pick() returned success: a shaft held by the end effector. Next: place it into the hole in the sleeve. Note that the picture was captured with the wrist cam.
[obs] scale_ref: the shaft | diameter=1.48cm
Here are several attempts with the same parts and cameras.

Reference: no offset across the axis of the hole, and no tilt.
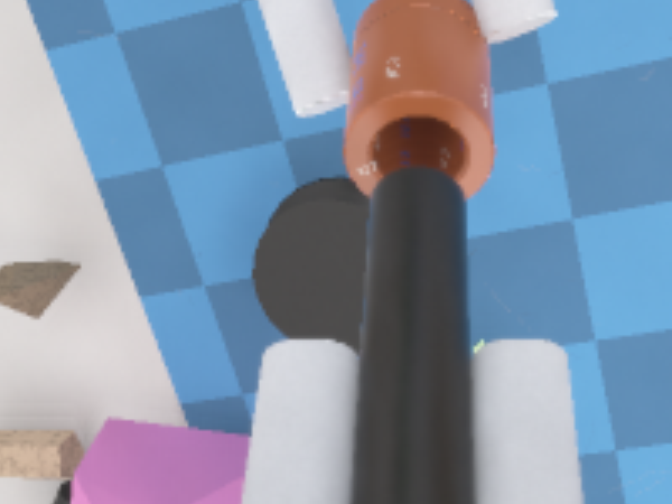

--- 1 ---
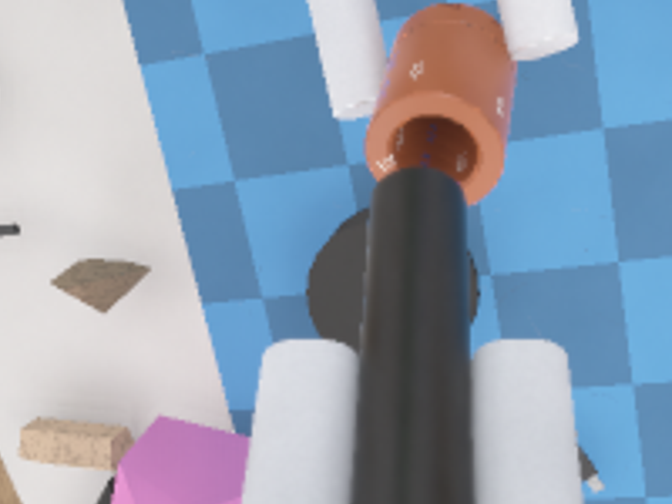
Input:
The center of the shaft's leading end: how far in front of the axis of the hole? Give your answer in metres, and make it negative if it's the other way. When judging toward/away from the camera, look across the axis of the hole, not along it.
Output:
0.0059
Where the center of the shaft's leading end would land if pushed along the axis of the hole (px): (435, 126)
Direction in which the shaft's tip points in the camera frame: [0.00, -0.77, 0.64]
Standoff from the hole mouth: 0.0212 m

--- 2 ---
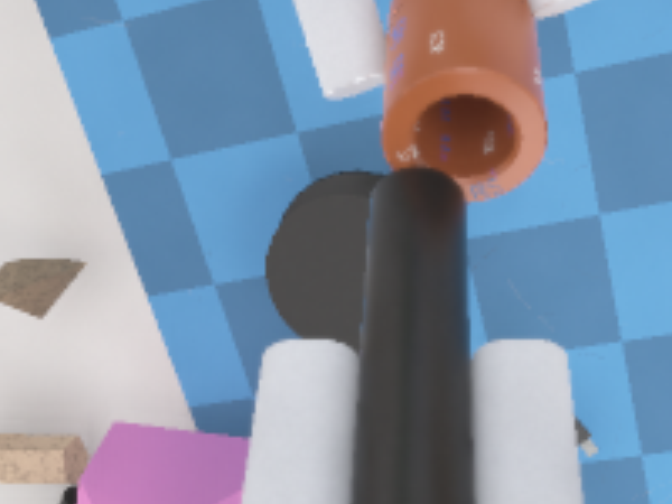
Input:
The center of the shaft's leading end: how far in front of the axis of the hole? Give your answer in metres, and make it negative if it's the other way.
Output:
-0.0105
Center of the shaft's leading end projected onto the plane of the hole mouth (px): (418, 195)
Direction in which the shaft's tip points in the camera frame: [0.00, -0.77, 0.64]
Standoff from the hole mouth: 0.0020 m

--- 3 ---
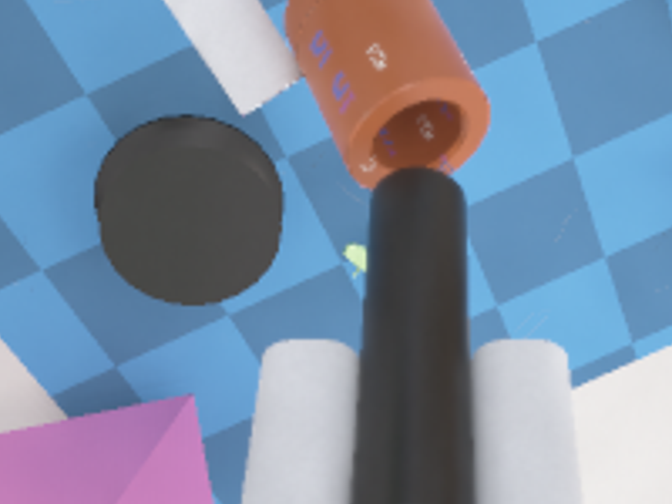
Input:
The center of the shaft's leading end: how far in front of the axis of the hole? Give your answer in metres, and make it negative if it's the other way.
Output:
-0.0014
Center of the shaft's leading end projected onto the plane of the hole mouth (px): (395, 159)
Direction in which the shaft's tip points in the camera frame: [0.00, -0.77, 0.64]
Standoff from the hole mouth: 0.0096 m

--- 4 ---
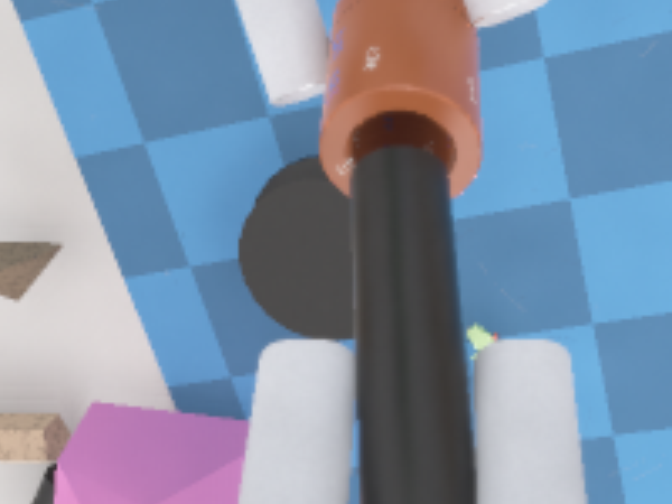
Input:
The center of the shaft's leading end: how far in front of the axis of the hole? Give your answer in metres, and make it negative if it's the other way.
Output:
-0.0020
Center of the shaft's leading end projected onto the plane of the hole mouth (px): (400, 164)
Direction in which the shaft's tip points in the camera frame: [-0.07, -0.87, 0.49]
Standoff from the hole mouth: 0.0033 m

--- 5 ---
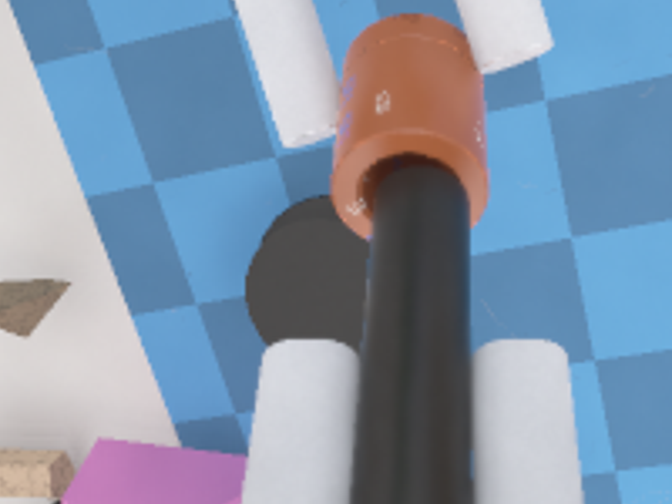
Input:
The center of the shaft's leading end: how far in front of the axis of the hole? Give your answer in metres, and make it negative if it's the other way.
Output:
-0.0003
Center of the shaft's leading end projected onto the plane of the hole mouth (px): (421, 196)
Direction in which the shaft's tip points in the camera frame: [0.01, -0.77, 0.63]
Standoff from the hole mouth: 0.0016 m

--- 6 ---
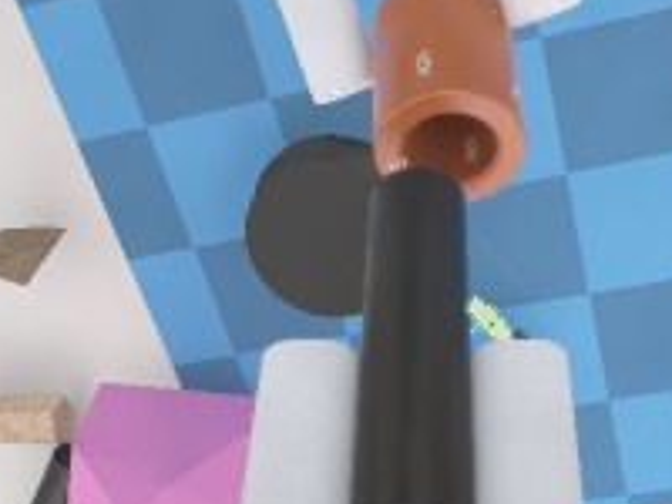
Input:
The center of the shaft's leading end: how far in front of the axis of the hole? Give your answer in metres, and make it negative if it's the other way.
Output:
-0.0001
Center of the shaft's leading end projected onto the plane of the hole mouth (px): (416, 155)
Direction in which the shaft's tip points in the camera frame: [0.00, -0.77, 0.64]
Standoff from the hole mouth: 0.0107 m

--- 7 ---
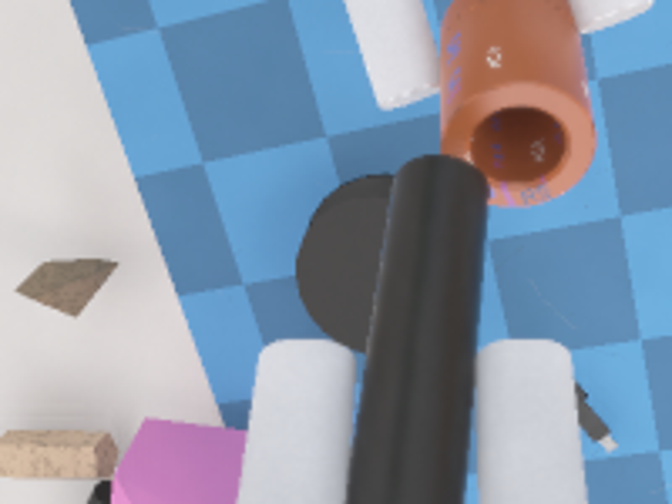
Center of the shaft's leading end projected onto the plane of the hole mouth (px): (441, 152)
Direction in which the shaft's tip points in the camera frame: [0.08, -0.83, 0.55]
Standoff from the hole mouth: 0.0089 m
